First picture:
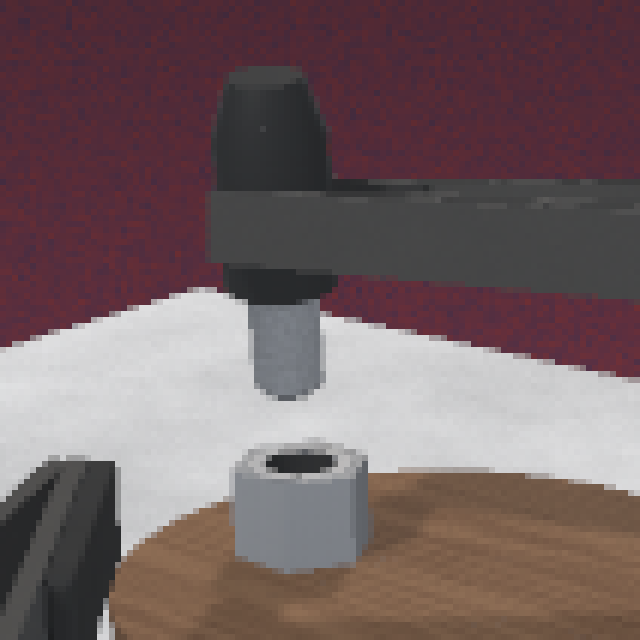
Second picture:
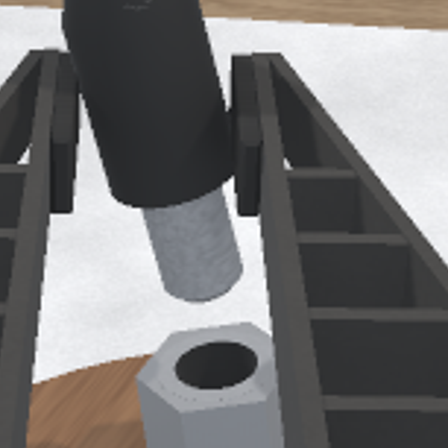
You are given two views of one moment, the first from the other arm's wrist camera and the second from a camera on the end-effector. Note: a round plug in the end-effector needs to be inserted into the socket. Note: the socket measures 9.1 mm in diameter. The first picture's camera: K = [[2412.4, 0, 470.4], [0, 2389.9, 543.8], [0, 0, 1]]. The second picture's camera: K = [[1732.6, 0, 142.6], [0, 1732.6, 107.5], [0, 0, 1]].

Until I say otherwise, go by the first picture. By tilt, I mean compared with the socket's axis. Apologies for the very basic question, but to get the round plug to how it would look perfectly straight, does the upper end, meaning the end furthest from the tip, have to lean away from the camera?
Yes

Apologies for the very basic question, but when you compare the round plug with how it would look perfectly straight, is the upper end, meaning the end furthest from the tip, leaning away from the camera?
No

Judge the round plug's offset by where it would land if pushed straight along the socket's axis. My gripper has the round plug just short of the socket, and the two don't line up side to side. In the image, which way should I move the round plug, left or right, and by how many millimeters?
Right, 0.9 mm

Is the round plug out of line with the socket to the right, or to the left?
left

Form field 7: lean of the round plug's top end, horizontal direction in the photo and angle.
Left, 2°

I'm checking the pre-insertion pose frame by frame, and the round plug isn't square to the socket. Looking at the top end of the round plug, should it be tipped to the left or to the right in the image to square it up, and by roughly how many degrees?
To the right, about 2°

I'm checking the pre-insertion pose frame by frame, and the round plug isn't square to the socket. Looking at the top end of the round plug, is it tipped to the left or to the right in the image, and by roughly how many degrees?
To the left, about 2°
